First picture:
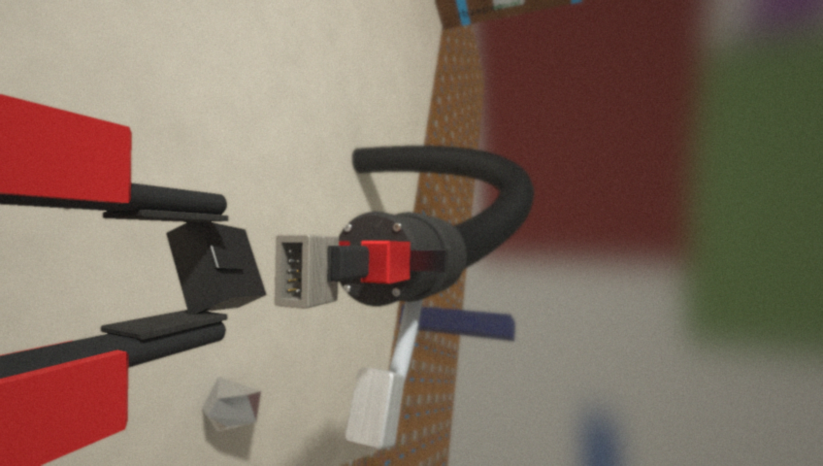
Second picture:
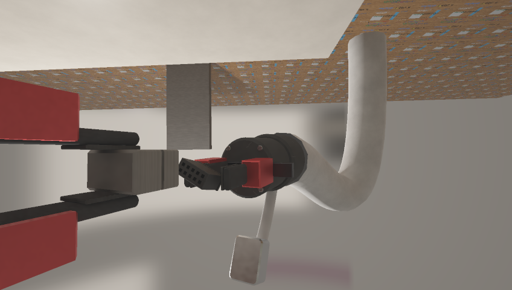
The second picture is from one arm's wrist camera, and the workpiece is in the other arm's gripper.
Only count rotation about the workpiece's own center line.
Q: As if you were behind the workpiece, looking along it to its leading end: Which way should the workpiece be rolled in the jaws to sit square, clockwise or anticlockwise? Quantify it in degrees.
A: clockwise, 24°

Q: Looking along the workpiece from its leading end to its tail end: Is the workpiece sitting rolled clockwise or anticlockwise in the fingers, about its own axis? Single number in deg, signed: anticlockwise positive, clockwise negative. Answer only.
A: -24

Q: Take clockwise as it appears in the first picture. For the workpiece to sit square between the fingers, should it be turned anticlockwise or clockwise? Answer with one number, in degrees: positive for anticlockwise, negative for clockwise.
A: -24

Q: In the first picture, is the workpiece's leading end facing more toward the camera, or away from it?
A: away

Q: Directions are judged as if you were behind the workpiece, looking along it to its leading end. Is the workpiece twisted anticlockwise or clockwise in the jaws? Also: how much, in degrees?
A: anticlockwise, 24°
